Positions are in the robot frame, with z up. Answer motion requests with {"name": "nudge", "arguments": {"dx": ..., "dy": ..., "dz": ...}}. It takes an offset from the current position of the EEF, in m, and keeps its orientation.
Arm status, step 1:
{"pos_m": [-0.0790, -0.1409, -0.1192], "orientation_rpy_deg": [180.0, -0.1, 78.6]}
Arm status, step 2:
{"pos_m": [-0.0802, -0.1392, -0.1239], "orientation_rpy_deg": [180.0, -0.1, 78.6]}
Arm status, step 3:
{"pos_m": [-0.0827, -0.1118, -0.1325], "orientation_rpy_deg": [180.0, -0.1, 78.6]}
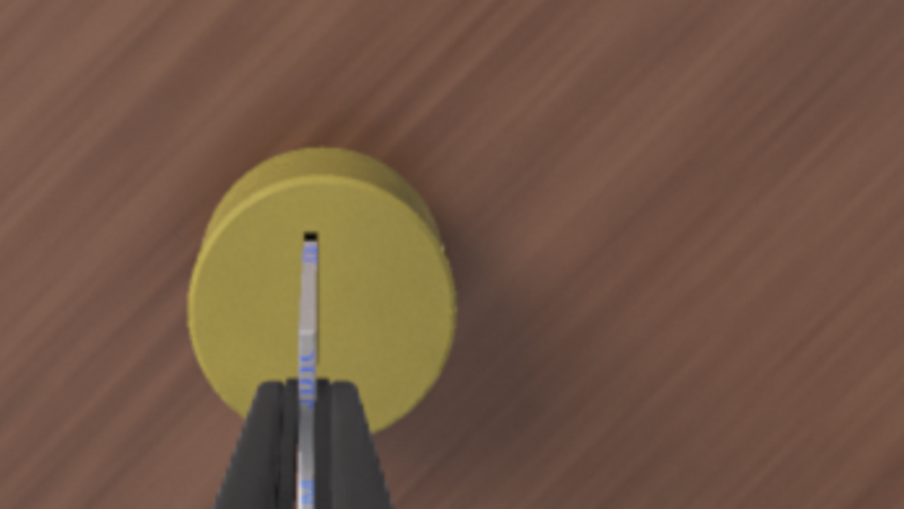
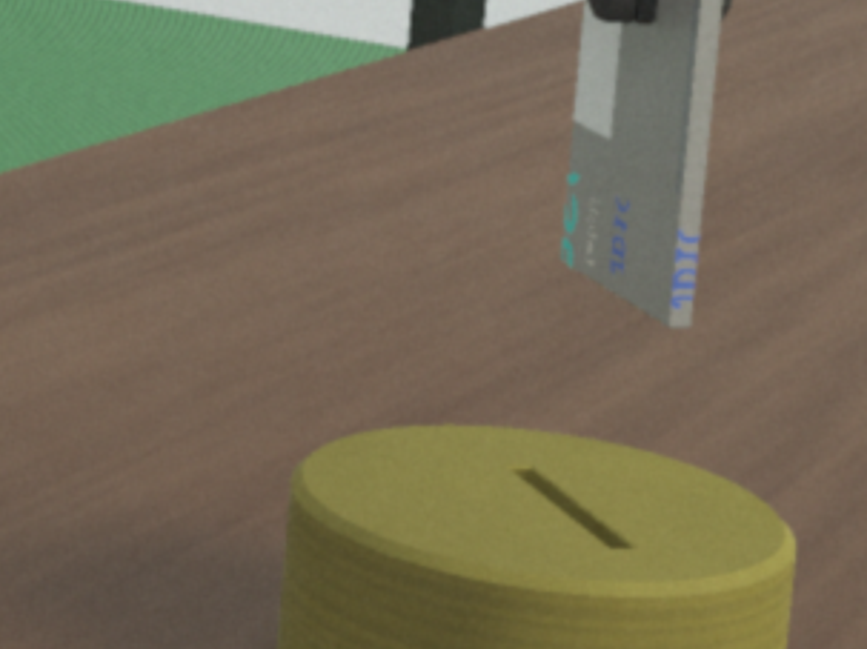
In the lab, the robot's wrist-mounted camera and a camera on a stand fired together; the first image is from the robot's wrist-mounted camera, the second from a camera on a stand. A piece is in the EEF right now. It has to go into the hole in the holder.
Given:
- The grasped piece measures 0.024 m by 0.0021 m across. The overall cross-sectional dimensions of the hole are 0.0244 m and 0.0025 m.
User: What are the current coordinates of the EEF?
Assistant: [-0.0827, -0.1118, -0.1325]

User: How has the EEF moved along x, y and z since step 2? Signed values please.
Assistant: [-0.0025, 0.0274, -0.0086]
